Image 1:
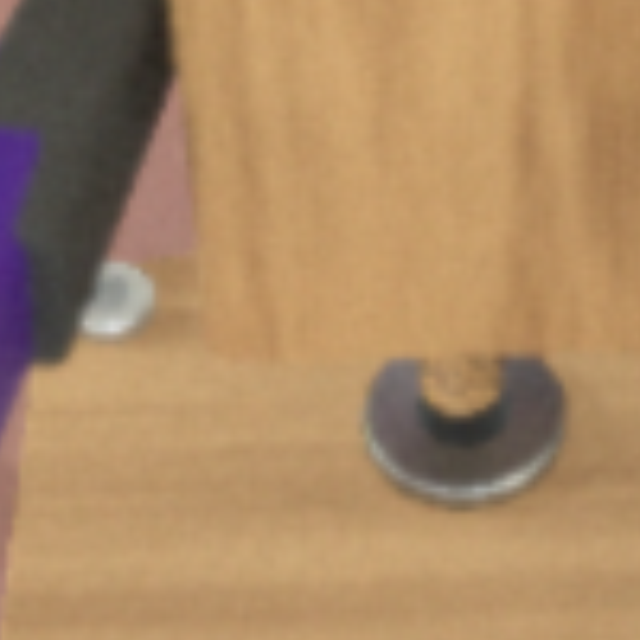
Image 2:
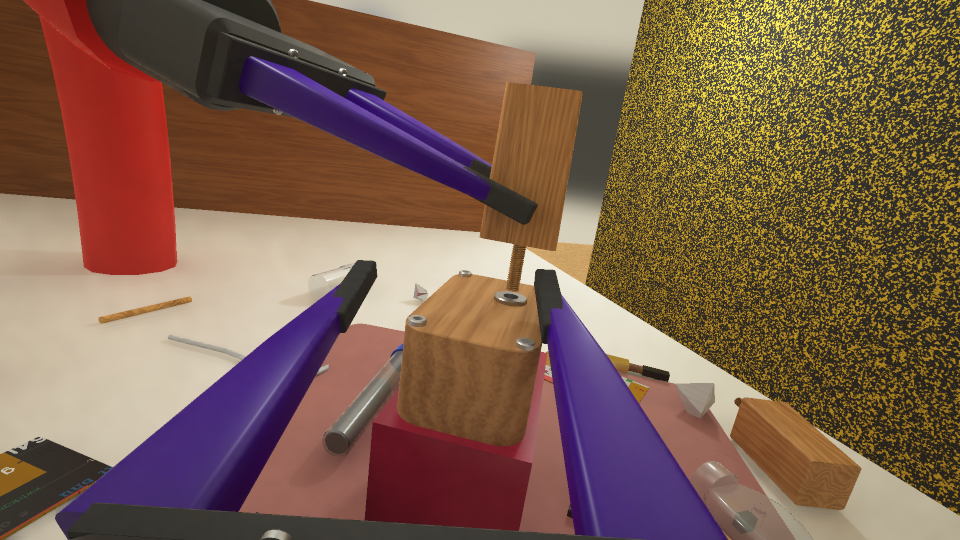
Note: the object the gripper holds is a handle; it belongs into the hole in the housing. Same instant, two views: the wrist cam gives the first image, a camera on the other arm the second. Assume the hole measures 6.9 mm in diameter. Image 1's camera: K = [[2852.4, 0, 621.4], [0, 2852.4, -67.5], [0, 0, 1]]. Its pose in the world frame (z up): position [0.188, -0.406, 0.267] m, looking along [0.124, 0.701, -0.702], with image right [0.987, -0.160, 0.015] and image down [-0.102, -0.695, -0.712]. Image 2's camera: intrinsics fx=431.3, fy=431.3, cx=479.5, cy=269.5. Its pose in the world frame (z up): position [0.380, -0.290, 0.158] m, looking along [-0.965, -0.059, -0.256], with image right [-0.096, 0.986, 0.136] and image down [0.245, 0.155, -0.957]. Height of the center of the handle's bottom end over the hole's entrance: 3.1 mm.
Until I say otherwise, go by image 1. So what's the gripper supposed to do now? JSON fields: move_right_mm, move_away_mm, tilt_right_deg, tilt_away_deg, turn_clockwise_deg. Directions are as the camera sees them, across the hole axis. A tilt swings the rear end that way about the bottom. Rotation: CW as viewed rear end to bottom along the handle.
{"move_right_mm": 0.2, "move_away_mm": 0.0, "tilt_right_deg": 0, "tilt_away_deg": 0, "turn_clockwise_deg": 0}
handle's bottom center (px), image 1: [461, 381]
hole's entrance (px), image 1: [464, 407]
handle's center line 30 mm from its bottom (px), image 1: [449, 92]
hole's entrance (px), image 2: [510, 296]
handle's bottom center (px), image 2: [512, 289]
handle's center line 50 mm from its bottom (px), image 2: [532, 173]
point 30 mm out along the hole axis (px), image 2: [521, 229]
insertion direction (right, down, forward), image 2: [-0.14, 0.96, 0.26]
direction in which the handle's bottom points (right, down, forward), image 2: [-0.14, 0.96, 0.26]
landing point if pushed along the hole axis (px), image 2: [511, 296]
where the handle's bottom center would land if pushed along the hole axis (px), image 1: [462, 407]
